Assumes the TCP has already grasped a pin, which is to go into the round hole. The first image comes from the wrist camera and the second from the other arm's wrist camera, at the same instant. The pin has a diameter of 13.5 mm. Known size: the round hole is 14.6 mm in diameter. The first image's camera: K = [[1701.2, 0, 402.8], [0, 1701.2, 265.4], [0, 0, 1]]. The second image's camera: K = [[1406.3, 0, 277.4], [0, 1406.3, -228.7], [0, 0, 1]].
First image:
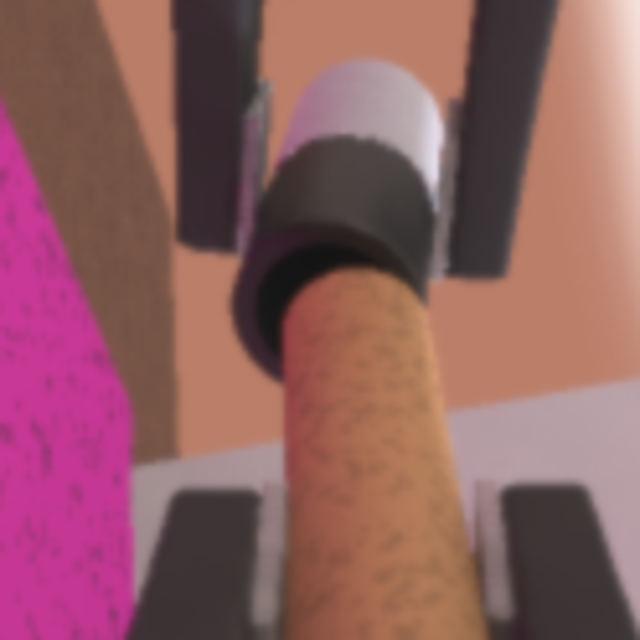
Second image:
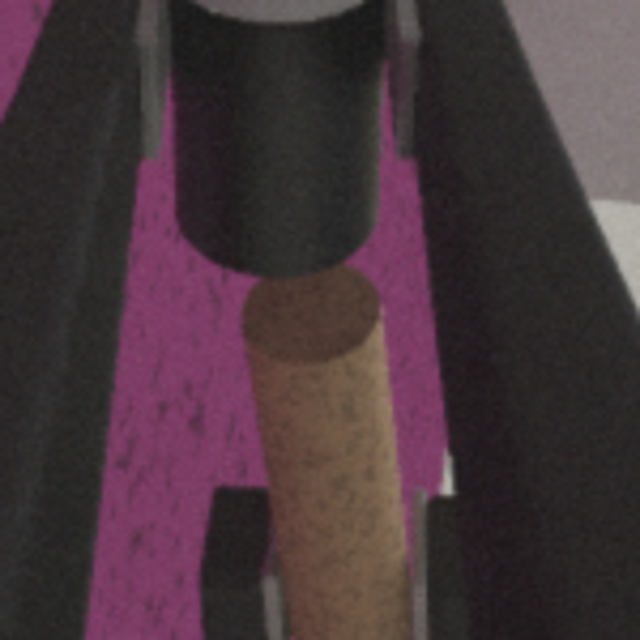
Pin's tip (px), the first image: (356, 336)
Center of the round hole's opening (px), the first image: (328, 311)
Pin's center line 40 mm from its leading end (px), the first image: (380, 588)
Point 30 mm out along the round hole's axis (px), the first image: (296, 460)
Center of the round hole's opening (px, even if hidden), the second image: (276, 208)
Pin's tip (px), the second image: (310, 309)
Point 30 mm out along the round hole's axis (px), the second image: (275, 441)
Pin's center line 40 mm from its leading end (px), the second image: (348, 588)
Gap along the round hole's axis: 1.01 cm
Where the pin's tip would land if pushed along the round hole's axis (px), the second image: (312, 225)
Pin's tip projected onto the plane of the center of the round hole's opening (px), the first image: (363, 293)
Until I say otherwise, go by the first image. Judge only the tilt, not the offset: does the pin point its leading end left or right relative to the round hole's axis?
Left
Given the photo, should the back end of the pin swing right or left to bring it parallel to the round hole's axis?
Left
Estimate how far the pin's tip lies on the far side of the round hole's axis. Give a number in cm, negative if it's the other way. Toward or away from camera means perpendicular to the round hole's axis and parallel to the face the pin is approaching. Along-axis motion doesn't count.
-0.26
